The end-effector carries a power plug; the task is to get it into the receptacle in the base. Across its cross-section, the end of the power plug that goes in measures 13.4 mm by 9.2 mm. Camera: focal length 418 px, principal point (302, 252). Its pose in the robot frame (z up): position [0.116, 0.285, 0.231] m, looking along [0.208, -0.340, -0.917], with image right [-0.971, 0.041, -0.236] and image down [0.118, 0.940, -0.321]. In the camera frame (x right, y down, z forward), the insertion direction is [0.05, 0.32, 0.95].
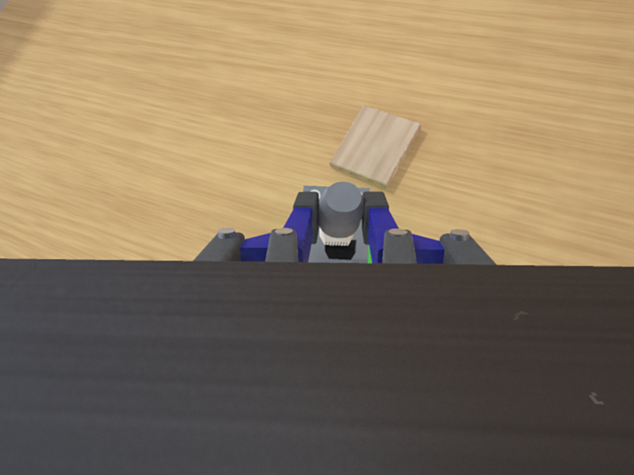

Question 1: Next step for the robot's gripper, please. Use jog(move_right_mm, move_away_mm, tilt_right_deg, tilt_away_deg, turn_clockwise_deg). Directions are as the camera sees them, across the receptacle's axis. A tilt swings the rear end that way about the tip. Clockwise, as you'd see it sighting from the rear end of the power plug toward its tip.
jog(2.3, -1.5, -2, 0, 2)

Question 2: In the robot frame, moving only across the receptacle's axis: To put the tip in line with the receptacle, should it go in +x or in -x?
-x

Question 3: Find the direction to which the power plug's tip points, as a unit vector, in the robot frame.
[0.23, -0.02, -0.97]

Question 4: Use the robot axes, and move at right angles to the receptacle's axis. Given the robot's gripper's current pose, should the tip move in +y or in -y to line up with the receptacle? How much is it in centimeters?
0.19 cm +y

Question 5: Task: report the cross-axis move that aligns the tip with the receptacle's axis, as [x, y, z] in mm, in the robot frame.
[-2.0, 1.9, -0.4]
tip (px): (336, 234)
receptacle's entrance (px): (340, 249)
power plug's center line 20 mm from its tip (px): (340, 214)
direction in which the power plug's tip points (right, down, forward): [0.01, 0.32, 0.95]
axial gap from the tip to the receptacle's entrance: 1.32 cm
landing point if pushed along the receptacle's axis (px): (335, 245)
